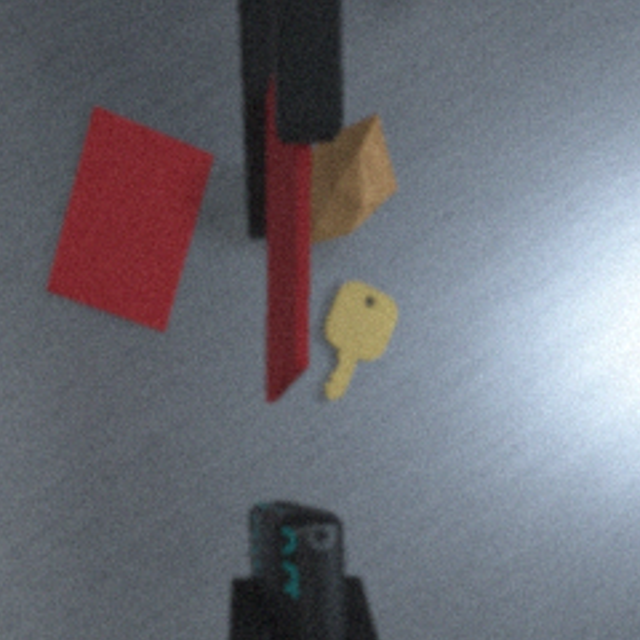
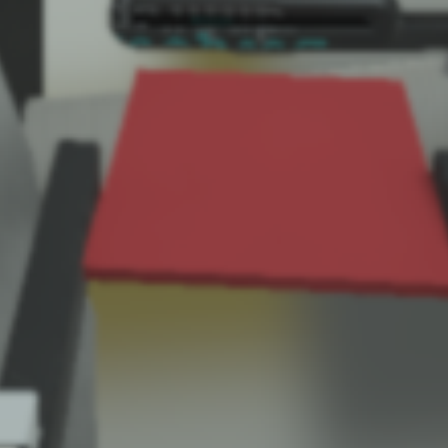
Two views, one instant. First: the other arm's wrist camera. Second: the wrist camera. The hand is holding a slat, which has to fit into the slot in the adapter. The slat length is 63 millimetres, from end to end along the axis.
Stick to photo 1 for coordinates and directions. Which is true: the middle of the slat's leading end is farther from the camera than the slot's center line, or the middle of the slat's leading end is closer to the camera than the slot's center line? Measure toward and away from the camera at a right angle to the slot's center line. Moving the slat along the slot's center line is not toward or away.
closer
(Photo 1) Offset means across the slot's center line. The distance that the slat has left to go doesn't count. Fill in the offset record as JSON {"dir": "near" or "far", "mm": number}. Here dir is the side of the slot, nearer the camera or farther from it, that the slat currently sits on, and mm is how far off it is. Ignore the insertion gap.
{"dir": "near", "mm": 2.3}
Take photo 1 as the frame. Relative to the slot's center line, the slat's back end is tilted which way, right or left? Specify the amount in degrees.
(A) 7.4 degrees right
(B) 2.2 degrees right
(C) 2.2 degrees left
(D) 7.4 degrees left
B
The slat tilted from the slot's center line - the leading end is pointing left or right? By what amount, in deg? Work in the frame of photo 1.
2.2 degrees left
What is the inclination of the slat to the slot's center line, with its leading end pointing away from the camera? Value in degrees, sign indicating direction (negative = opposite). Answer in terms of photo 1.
-3.0
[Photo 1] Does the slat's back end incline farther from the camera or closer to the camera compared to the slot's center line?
farther
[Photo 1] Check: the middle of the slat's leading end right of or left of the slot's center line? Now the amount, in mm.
0.6 mm left
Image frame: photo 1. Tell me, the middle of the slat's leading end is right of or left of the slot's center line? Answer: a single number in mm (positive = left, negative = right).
0.6
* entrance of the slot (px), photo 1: (290, 506)
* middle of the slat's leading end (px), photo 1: (284, 388)
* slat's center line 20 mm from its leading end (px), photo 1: (284, 279)
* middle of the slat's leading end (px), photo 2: (269, 79)
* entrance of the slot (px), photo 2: (251, 22)
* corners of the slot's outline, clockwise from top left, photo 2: (129, 13), (374, 17), (372, 31), (129, 27)
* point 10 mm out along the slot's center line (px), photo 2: (253, 44)
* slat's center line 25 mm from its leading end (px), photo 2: (269, 143)
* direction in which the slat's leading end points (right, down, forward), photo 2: [0.05, -0.46, 0.88]
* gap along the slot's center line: 22.5 mm
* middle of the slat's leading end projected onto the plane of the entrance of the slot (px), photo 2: (263, 27)
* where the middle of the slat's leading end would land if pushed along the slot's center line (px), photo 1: (287, 507)
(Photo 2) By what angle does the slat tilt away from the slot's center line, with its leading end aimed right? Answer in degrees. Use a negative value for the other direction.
2.3
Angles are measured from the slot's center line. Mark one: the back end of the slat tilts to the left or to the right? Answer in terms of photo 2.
left
